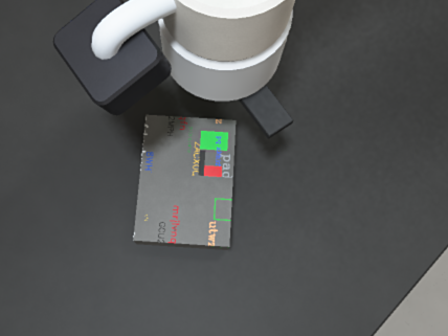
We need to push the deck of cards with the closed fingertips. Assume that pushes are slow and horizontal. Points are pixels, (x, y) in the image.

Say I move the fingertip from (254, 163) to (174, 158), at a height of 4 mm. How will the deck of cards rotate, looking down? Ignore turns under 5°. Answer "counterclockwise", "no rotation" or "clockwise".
counterclockwise
